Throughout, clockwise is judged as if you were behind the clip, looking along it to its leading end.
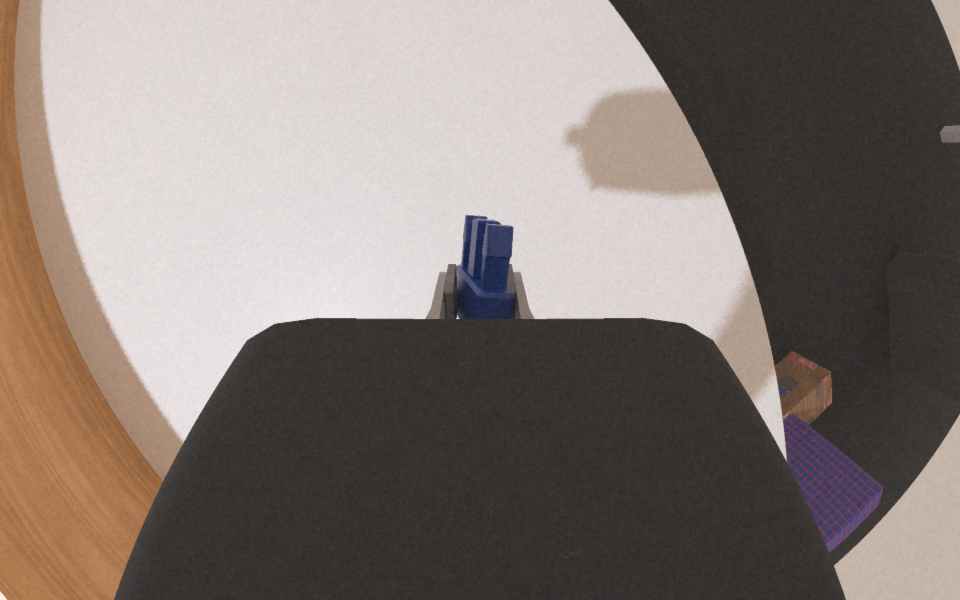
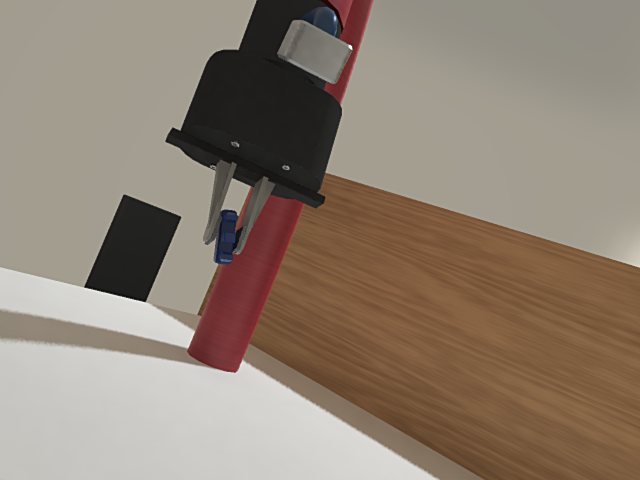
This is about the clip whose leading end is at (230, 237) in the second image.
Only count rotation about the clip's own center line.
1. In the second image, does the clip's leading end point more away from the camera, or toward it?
toward

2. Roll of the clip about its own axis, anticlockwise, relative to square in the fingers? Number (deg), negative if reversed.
-15
